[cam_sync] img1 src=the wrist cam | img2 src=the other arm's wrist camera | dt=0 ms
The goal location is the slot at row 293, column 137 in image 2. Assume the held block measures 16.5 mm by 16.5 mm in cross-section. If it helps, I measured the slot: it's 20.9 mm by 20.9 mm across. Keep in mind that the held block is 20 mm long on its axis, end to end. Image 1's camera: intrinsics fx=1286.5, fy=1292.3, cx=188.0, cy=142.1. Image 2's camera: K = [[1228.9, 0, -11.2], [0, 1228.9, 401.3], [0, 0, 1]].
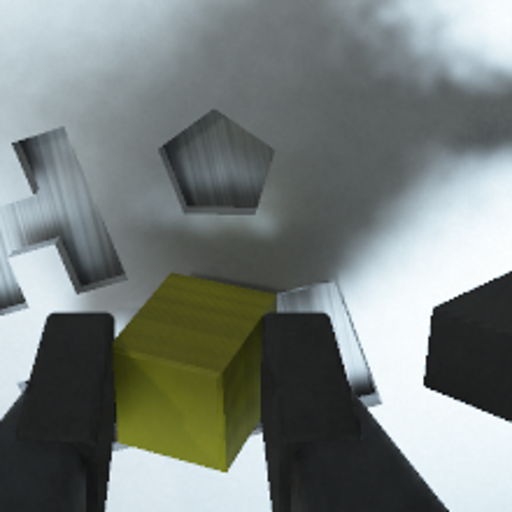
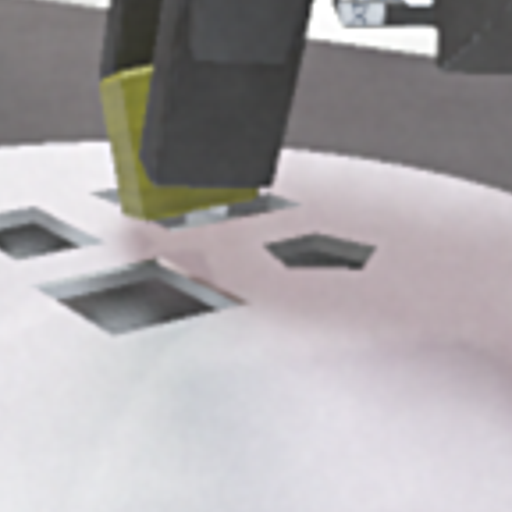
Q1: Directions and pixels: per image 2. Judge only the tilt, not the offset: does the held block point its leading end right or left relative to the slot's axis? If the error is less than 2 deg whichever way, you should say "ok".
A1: Right
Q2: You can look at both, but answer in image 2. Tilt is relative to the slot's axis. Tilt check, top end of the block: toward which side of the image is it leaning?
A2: Left
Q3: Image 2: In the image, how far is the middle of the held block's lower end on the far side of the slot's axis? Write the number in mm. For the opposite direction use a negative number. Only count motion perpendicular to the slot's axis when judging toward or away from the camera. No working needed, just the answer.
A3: 10.7
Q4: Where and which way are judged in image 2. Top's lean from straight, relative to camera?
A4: 13° away from the camera.
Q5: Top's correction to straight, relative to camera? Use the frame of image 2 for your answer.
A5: 13° toward the camera.
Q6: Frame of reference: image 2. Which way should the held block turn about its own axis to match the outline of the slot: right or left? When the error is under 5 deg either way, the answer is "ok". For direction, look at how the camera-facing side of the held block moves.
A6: Right
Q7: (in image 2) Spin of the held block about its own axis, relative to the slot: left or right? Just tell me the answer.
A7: Left
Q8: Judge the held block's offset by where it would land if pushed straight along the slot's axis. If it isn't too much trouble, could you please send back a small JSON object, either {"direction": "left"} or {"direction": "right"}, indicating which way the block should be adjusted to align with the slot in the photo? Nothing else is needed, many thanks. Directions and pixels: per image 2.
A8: {"direction": "left"}
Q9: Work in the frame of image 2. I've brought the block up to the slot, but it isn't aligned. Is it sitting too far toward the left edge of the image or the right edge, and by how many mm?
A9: The right edge, 6.8 mm
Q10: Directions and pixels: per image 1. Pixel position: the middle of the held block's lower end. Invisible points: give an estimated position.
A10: x=226, y=329
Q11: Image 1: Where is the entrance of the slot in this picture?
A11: x=291, y=359
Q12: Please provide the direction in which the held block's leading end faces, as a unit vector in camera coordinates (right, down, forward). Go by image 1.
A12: [0.42, -0.43, 0.80]
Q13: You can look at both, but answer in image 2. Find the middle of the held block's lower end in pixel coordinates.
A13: x=188, y=208
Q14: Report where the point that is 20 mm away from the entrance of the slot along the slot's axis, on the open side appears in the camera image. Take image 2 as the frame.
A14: x=140, y=154
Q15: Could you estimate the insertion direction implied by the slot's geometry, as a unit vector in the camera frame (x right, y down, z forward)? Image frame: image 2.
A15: [0.03, 0.90, 0.44]
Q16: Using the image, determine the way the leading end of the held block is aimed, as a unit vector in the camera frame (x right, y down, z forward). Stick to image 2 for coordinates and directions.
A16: [0.19, 0.96, 0.20]
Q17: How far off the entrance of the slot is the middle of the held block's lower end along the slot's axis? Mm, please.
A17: 9.1 mm
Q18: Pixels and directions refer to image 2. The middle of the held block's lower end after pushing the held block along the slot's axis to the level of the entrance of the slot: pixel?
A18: x=185, y=268
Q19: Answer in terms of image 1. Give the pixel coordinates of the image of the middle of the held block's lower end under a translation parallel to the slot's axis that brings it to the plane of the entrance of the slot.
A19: x=235, y=301
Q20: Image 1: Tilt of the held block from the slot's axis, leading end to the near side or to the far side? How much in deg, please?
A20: Near side, 11 deg
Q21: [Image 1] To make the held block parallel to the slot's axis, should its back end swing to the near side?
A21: Yes
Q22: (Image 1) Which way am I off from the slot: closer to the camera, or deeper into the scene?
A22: Closer to the camera.
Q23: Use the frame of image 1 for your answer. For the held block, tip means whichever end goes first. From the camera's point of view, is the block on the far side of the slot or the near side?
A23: The near side
